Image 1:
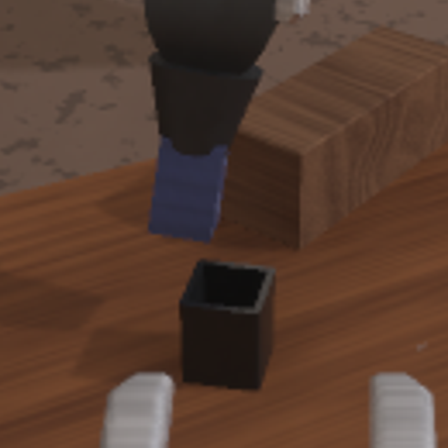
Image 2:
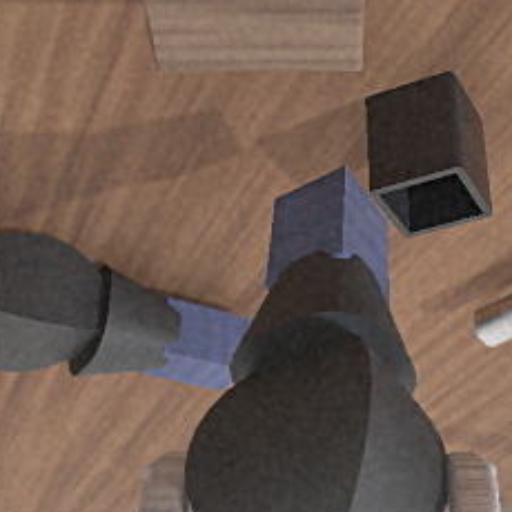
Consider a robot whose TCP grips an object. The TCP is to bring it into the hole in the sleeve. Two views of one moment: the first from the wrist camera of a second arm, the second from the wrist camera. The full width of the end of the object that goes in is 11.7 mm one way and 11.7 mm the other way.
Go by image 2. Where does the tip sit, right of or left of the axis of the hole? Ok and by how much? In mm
14.5 mm left

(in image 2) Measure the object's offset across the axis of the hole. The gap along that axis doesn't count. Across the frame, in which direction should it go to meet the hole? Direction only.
right

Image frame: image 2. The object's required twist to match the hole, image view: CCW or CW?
CW

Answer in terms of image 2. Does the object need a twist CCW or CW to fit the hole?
It needs a 6° twist CW.

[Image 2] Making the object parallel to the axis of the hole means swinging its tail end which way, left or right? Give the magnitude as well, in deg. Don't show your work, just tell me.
2 deg right

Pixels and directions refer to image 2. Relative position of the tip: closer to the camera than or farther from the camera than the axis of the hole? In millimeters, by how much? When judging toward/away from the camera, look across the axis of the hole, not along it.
6.0 mm closer

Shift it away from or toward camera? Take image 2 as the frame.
Away

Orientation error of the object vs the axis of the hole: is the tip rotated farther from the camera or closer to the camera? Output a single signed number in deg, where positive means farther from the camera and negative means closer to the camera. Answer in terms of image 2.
+18

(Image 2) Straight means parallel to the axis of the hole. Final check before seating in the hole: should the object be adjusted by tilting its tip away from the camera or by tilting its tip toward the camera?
It should be adjusted by tilting its tip 18° toward the camera.

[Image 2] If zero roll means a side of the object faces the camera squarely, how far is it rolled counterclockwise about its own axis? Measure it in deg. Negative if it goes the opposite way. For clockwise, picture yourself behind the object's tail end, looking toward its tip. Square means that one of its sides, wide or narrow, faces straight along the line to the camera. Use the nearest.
+34
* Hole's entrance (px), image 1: (228, 285)
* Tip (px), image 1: (183, 229)
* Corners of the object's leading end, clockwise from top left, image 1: (158, 216), (215, 225), (208, 242), (149, 233)
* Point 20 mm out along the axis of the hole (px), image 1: (227, 191)
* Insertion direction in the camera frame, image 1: [-0.03, 0.87, 0.49]
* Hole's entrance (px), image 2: (432, 204)
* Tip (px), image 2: (332, 207)
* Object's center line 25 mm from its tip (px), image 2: (325, 335)
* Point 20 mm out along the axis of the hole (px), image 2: (441, 324)
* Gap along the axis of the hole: 3.7 mm
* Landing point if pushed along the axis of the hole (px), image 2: (331, 186)
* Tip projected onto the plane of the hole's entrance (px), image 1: (183, 245)
